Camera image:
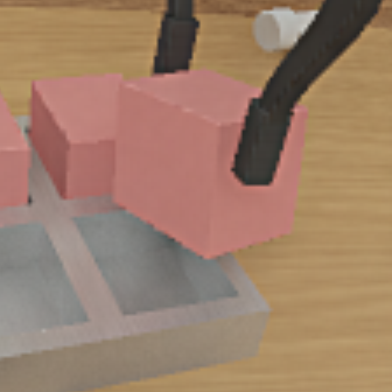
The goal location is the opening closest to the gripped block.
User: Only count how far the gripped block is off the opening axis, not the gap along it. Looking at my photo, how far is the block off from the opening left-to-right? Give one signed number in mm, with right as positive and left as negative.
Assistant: +13.1 mm
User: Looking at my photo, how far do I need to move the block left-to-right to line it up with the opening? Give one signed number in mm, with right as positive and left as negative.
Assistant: -13.1 mm
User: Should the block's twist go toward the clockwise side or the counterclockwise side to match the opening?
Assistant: clockwise
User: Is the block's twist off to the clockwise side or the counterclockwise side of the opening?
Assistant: counterclockwise
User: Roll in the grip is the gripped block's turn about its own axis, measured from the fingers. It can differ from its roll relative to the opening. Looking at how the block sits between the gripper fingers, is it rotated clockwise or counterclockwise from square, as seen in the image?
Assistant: Counterclockwise
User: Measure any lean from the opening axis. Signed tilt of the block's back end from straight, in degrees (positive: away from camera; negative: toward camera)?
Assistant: +10°
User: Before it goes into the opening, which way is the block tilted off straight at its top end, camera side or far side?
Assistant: Far side
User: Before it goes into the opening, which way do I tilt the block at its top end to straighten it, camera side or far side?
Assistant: Camera side
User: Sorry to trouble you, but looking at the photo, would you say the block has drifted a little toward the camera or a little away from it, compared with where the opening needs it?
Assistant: away
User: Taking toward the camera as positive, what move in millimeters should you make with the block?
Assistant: 7.5 mm
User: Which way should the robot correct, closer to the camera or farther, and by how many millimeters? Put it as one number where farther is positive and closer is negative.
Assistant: -7.5 mm
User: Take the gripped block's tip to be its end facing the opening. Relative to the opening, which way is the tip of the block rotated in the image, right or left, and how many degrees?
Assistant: Right, 5 degrees
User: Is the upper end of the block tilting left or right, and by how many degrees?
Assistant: Left, 5 degrees
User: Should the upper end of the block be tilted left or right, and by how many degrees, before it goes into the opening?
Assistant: Right, 5 degrees
